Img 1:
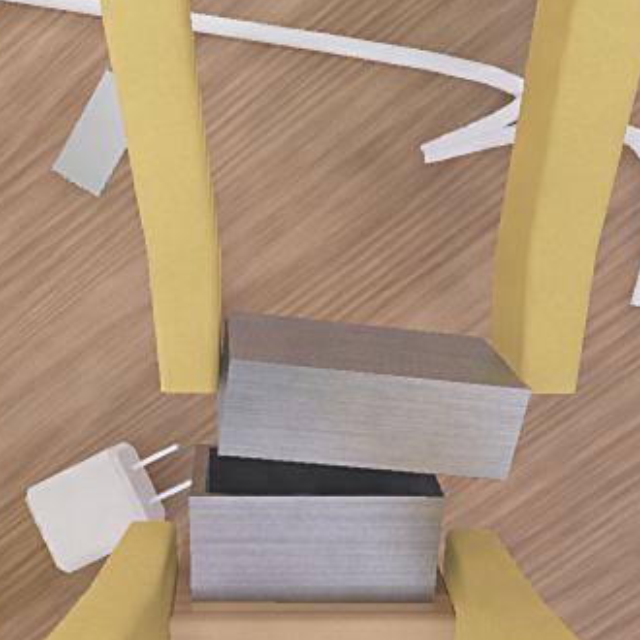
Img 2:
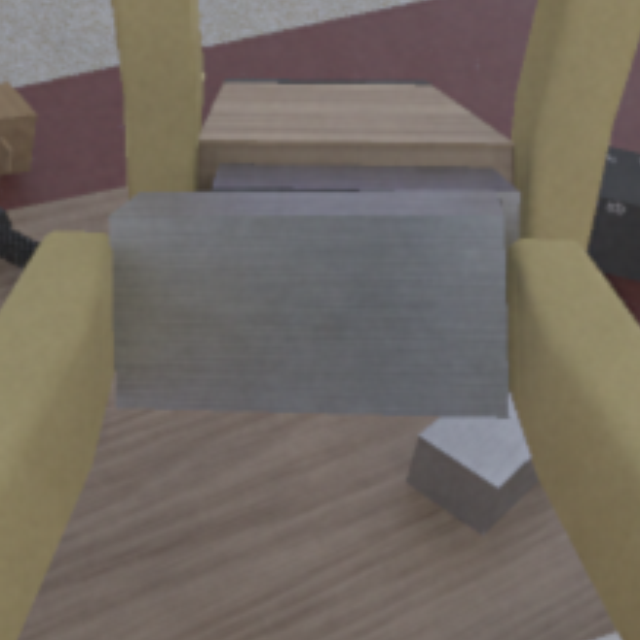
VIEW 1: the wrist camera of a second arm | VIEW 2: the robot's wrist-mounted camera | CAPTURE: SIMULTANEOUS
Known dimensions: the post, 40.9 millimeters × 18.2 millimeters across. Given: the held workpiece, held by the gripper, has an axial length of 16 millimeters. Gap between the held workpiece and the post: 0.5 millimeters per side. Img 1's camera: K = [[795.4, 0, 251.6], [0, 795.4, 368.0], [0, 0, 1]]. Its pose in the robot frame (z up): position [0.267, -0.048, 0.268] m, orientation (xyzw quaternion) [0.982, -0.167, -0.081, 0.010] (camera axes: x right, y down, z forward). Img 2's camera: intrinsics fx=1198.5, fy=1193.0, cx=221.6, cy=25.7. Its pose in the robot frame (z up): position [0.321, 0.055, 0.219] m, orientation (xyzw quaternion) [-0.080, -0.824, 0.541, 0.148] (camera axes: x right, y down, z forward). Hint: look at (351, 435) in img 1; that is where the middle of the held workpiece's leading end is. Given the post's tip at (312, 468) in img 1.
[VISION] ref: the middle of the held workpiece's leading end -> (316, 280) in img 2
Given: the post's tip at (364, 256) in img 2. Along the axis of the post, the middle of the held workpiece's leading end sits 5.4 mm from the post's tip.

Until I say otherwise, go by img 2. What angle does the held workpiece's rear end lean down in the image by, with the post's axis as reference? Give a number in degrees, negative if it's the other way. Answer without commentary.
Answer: 0
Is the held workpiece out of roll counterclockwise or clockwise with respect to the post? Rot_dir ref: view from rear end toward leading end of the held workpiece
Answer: Counterclockwise
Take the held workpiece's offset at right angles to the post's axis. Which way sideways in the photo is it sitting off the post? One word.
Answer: left
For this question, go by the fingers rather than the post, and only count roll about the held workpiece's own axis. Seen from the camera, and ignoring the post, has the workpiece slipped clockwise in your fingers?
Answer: No
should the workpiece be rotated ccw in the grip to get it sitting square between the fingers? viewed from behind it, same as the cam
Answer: no
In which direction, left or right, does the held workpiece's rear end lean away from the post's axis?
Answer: Left
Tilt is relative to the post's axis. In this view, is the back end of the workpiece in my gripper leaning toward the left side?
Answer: Yes
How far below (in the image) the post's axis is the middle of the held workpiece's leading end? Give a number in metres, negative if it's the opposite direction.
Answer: 0.0019
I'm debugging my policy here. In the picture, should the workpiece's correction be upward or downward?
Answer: Upward
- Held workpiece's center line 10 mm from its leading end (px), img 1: (362, 381)
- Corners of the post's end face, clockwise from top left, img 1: (195, 443), (421, 444), (444, 496), (189, 496)
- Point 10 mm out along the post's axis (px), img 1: (314, 415)
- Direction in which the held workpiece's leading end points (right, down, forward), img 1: [-0.13, 0.92, 0.37]
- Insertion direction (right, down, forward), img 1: [-0.01, 0.93, 0.37]
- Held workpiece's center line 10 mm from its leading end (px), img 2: (309, 300)
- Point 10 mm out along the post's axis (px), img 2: (370, 275)
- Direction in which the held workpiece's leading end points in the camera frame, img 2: [0.16, -0.04, 0.99]
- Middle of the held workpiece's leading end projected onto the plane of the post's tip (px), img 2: (314, 269)
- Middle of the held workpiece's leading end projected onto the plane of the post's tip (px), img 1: (350, 463)
